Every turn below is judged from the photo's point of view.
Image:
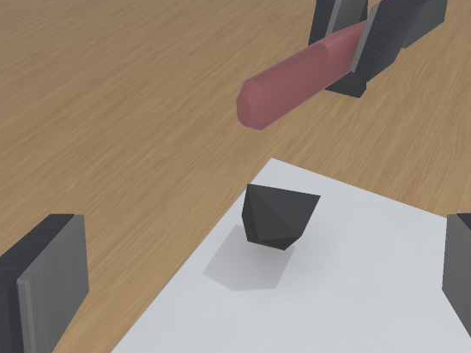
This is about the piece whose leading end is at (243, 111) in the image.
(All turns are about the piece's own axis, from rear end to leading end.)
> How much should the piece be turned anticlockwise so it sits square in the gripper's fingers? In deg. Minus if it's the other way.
-15
